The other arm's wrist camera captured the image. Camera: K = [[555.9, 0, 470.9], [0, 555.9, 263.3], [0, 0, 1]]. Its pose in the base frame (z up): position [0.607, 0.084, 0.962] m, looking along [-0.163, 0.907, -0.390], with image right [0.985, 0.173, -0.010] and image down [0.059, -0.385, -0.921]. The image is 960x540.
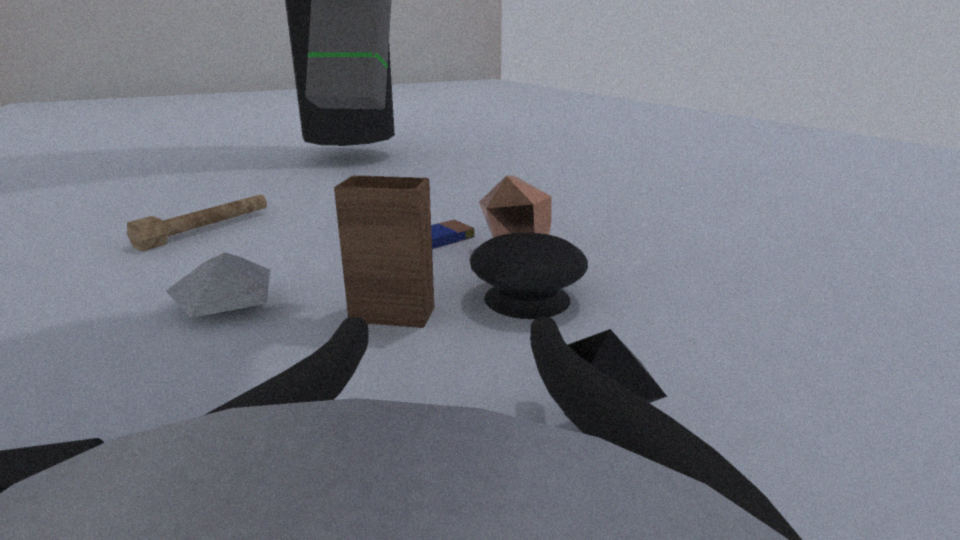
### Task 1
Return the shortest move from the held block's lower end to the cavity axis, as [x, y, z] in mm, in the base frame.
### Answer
[11.3, -2.5, 0.0]

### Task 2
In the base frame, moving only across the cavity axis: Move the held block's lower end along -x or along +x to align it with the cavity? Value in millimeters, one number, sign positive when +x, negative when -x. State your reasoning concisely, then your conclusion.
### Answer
Move right ≈ 9.6 mm, along [0.93, 0.36, 0.00]
Move to the far side ≈ -6.4 mm, along [-0.36, 0.93, 0.00]
x: 9.6 × 0.93 + -6.4 × -0.36 = 11.2 mm
Final answer: 11.2

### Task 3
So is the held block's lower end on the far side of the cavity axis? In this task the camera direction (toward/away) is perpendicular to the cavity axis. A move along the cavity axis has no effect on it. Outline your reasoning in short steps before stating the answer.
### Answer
Bottom at [345, 104], cavity at [382, 182]
Gap along the axis ≈ 24.2 mm
Pushed straight in, it lands at [352, 179]
Its miss has a component of 4.8 px to the far side
Scale that way ≈ 0.75 px/mm
Offset = 4.8 / 0.75 = 6.4 mm
Final answer: Yes

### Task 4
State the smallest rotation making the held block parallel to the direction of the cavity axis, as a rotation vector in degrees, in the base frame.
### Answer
[23, 0, 0]

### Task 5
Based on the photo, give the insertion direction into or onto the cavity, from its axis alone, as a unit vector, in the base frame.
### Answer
[0.00, 0.00, -1.00]

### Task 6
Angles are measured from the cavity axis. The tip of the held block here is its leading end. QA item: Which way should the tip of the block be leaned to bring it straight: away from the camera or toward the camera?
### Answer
The tip should be leaned 22° away from the camera.

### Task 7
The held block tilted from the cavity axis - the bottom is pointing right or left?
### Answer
Left

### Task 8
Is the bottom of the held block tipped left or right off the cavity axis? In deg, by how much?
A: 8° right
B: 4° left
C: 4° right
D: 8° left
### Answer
D

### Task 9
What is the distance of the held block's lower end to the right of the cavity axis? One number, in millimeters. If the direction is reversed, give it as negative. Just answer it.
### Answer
-9.6

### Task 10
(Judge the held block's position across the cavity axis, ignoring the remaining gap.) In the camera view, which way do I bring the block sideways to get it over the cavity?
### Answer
To the right

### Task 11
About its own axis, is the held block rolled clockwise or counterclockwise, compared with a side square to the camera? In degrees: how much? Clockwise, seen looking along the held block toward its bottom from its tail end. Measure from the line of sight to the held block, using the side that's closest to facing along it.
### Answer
Clockwise, 23°

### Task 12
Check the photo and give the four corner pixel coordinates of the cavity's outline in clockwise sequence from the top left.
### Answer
[337, 186], [353, 175], [425, 178], [414, 189]

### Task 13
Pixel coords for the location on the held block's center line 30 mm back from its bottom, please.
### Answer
[351, 9]

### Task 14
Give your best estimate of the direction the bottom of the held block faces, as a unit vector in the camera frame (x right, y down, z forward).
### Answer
[-0.06, 1.00, 0.00]

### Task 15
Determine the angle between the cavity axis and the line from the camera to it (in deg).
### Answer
76°

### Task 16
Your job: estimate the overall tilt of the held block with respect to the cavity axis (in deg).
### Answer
23°
